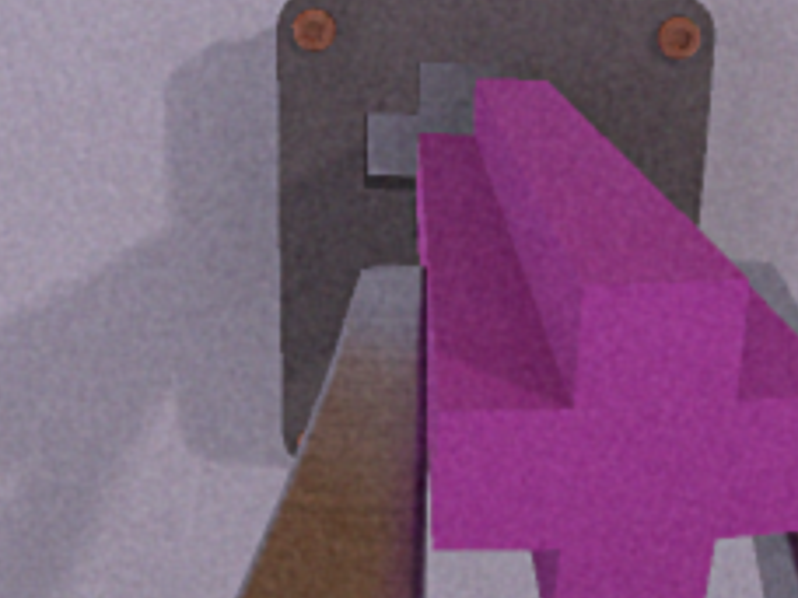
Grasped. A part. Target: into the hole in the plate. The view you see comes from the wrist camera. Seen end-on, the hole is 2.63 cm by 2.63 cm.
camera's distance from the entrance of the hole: 14.9 cm
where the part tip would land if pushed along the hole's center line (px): [506, 156]
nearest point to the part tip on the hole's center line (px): [456, 166]
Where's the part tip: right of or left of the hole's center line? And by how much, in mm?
right, 7 mm
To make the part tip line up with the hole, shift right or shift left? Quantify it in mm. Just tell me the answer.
left, 7 mm
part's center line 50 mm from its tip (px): [561, 285]
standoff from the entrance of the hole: 5 mm
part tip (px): [507, 168]
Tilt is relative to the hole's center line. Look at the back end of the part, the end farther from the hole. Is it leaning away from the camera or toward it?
Toward it
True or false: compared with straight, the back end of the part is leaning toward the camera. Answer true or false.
true
